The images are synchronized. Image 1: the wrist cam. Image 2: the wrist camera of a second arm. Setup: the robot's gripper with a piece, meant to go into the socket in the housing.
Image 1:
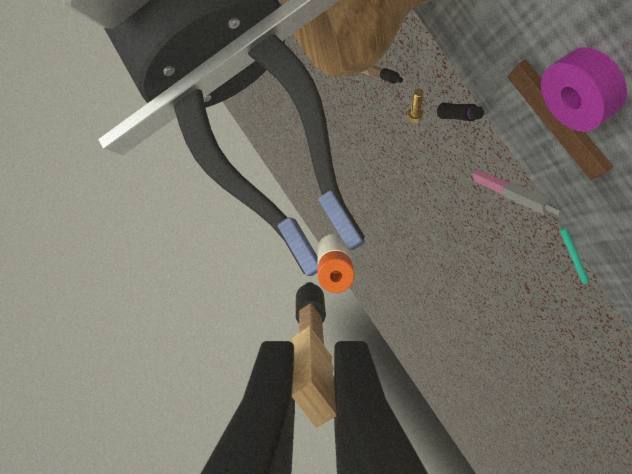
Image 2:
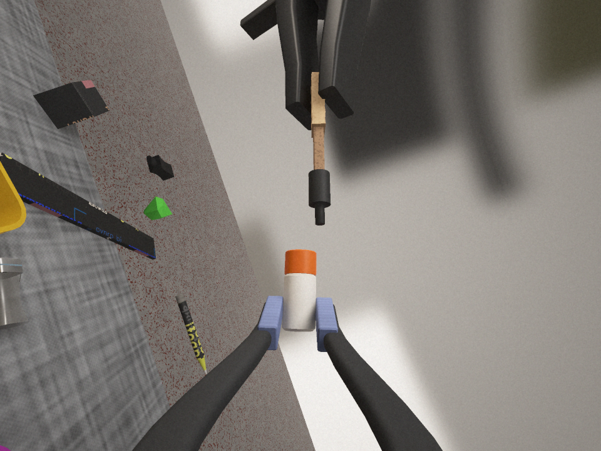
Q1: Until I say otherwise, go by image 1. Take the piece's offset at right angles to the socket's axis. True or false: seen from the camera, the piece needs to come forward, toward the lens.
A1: False
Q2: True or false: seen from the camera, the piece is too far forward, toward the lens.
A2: True
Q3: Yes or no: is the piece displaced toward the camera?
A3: Yes
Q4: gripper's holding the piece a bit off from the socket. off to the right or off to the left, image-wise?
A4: to the left
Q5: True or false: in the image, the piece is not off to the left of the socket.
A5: False
